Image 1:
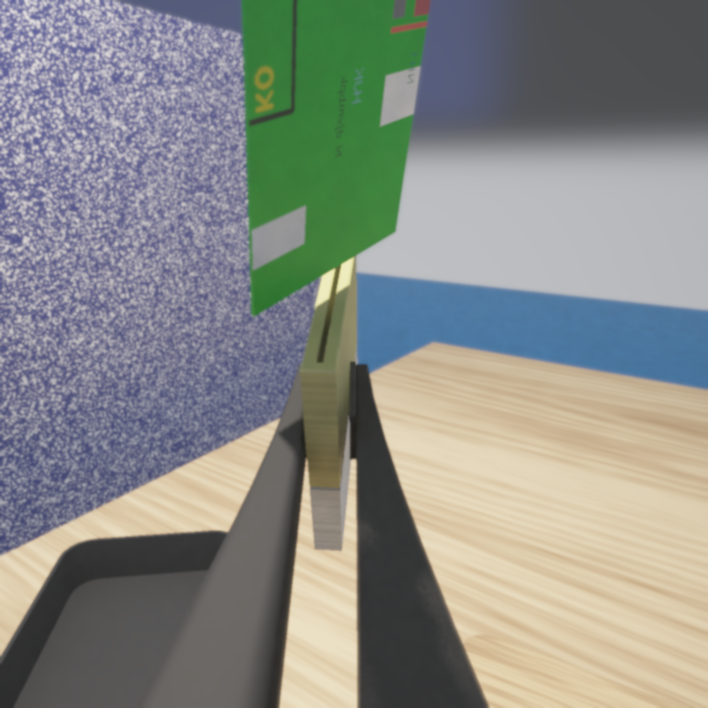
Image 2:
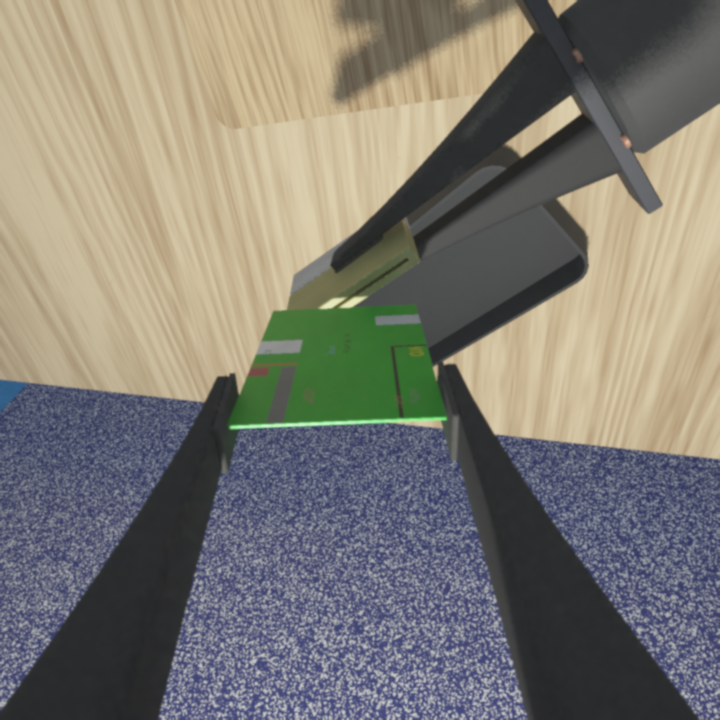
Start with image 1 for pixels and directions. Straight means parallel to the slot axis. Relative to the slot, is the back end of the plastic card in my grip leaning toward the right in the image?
Yes

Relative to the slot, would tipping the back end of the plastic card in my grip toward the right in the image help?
No

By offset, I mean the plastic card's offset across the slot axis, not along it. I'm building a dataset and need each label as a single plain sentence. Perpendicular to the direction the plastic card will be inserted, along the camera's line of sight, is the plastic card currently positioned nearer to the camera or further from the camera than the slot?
It is positioned further from the camera.

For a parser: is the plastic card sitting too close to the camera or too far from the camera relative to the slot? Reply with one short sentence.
It is too far from the camera.

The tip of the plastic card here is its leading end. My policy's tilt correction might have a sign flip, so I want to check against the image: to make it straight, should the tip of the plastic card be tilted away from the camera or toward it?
The tip should be tilted toward the camera.

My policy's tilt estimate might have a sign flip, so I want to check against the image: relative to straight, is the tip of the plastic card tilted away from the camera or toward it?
The tip is tilted away from the camera.

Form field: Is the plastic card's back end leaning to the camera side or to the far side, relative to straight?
The back end leans 3° to the camera side.

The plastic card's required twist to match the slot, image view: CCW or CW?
CCW
